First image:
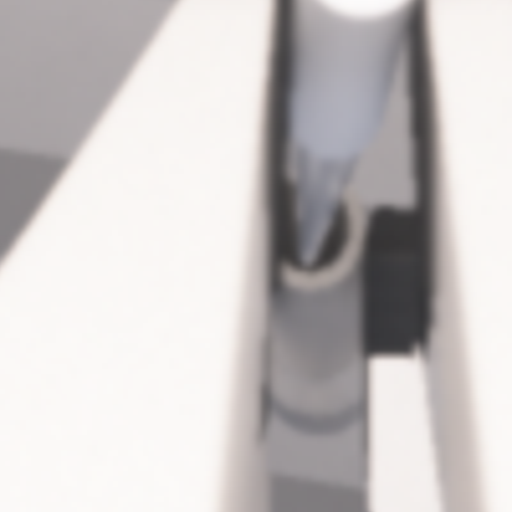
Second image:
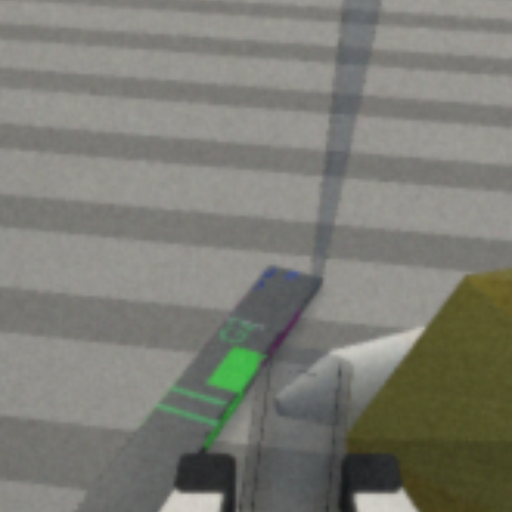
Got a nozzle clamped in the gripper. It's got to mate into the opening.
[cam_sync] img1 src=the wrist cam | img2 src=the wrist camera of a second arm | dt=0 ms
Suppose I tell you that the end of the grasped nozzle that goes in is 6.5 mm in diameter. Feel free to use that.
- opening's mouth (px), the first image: (309, 224)
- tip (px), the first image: (307, 256)
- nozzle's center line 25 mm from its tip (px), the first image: (317, 196)
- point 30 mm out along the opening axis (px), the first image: (303, 149)
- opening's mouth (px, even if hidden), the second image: (305, 361)
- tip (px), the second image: (314, 290)
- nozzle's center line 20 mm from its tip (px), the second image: (339, 141)
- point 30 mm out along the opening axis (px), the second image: (330, 135)
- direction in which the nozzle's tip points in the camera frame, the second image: [-0.17, 0.81, -0.56]
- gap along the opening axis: 7 mm
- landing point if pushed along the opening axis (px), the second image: (307, 351)
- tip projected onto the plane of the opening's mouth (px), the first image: (308, 272)

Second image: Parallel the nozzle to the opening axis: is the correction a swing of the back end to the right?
no

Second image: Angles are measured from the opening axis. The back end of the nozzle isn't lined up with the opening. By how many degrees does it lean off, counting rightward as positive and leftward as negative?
+3°

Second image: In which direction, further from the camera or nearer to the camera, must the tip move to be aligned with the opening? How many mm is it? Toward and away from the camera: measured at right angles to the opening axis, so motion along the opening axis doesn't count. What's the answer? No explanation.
4 mm further

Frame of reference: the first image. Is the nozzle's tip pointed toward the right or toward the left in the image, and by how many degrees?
Toward the left, 3°

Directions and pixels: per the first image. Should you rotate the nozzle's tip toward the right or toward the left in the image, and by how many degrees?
Toward the right, 3°
